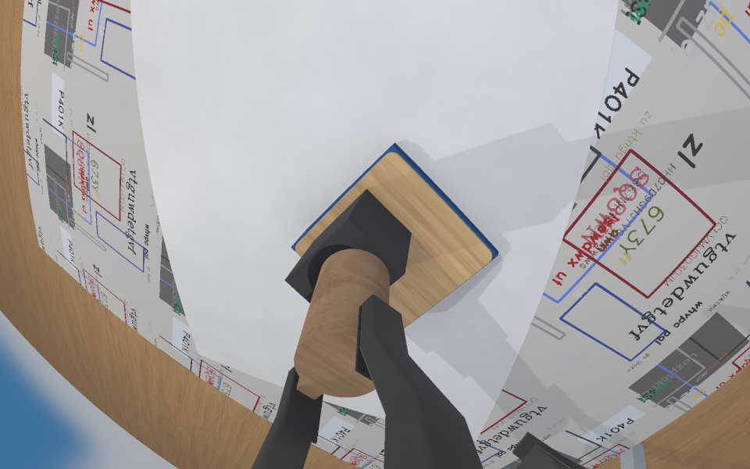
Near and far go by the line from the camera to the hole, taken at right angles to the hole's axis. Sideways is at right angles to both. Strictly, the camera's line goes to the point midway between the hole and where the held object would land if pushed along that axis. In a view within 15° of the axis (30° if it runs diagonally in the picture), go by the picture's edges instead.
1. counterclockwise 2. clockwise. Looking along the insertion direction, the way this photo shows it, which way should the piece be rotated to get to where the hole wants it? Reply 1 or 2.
2

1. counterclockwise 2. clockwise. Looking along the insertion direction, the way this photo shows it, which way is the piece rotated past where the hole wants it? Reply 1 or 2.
1

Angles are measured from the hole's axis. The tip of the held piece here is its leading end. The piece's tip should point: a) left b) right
b

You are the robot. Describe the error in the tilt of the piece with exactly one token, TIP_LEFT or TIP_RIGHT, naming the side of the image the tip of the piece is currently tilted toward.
TIP_LEFT

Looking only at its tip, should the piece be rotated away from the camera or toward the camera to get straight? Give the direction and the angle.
Away from the camera, 3°

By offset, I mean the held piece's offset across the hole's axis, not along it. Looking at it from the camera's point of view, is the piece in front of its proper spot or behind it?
front

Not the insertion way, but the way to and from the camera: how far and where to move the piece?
3.4 mm farther from the camera

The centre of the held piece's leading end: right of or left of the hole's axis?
Right

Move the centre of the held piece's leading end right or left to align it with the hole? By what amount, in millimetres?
Left, 6.2 mm
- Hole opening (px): [342, 277]
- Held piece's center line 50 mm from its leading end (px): [343, 346]
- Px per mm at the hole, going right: 1.9
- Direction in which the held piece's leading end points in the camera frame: [0.05, -0.45, 0.89]
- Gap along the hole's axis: 2.6 mm
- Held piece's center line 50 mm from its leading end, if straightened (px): [331, 336]
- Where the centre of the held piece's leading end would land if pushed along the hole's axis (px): [355, 277]
